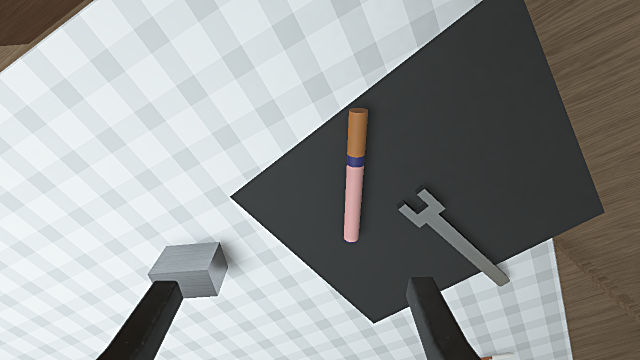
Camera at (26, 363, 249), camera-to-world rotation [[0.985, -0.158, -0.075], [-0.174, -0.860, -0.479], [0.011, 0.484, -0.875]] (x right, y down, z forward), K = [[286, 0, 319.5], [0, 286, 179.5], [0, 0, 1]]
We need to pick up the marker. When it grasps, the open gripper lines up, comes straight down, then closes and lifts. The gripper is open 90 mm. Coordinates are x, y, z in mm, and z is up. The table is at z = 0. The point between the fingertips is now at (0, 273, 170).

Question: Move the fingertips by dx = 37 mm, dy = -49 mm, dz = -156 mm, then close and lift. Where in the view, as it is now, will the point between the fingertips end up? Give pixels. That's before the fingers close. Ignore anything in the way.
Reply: (354, 184)

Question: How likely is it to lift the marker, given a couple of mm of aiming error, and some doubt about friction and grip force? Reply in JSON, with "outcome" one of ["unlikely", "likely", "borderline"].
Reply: {"outcome": "unlikely"}

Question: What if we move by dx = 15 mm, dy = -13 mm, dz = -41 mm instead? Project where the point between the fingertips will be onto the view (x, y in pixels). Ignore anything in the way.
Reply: (331, 239)

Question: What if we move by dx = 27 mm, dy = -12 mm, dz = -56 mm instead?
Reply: (350, 218)

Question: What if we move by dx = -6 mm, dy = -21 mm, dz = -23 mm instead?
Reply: (294, 281)

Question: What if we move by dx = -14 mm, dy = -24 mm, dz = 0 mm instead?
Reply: (275, 329)
